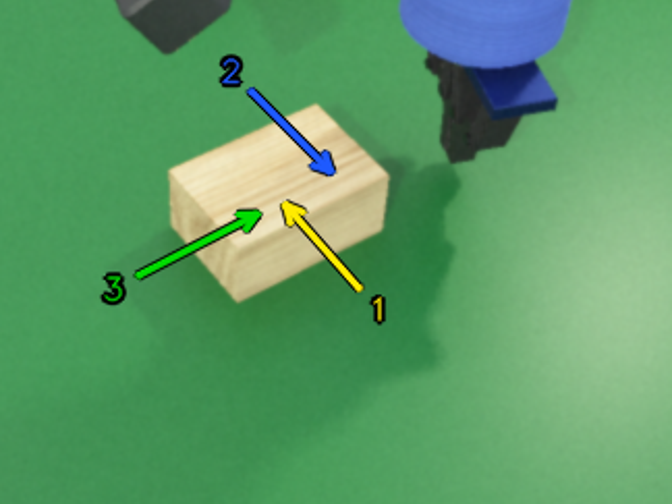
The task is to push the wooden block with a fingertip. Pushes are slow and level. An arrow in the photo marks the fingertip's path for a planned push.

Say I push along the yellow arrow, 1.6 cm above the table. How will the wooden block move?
It slides along with almost no turn.
